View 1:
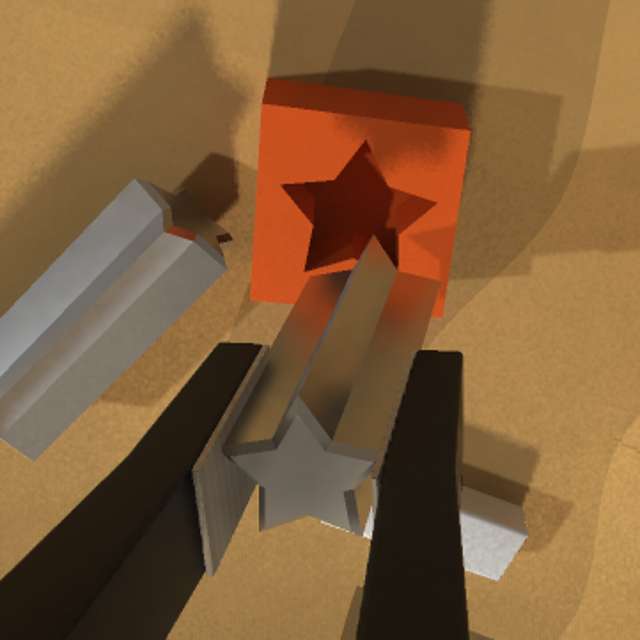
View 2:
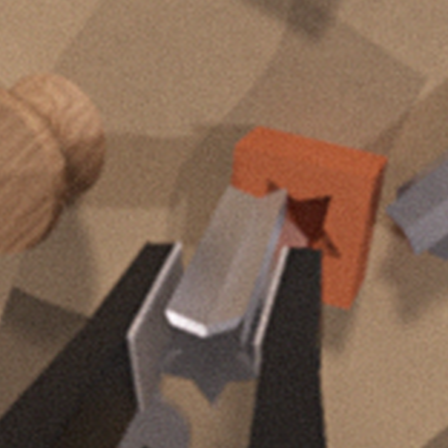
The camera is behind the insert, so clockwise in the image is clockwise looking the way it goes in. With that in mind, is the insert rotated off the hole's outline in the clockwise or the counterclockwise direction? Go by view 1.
It's rotated off in the counterclockwise direction.
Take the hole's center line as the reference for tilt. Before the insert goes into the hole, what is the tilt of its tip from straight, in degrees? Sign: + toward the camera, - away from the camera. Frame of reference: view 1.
-2°
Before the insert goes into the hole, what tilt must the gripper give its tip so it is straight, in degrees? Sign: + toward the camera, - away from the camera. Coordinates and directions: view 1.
+2°
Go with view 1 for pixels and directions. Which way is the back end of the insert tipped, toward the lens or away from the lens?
Toward the lens
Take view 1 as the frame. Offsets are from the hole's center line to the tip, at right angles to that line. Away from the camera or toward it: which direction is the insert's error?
Away from the camera.
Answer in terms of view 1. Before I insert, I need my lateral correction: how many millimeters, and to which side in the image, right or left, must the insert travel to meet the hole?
2.7 mm, left
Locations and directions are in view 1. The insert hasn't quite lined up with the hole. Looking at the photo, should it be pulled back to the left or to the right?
It should be pulled back to the left.
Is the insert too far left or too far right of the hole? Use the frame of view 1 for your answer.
right
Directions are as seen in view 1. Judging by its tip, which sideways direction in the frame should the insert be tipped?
Left
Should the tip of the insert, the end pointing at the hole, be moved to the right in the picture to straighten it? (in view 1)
No
